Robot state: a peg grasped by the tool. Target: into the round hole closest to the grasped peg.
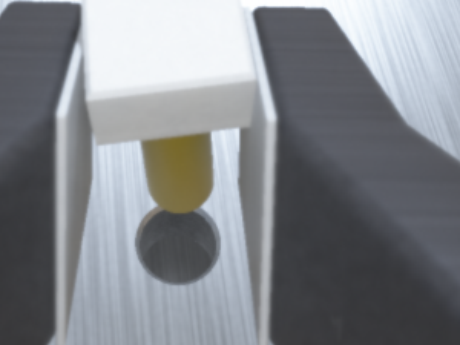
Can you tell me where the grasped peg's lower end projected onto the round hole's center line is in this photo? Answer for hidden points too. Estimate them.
(180, 176)
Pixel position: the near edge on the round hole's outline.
(176, 280)
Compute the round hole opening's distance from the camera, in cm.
12.8 cm
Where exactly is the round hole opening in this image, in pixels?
(178, 241)
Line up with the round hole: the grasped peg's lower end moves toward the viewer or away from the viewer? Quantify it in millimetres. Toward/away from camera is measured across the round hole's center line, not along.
0.4 mm away
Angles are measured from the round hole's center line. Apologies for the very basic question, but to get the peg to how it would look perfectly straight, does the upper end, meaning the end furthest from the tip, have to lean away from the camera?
Yes
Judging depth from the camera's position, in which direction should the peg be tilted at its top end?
Away from the camera's position
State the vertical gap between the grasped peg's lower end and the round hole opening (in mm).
15.0
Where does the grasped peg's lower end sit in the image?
(180, 180)
